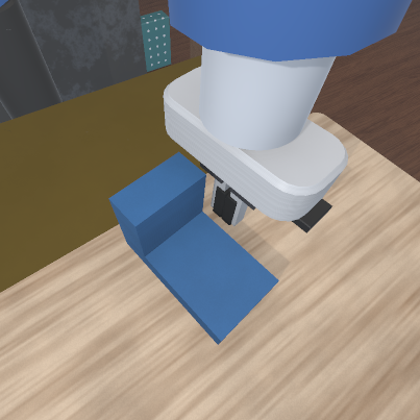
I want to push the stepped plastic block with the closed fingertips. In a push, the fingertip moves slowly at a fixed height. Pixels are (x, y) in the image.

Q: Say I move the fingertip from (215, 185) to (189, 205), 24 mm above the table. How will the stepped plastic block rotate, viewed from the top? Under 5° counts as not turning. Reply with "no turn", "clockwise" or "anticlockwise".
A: anticlockwise
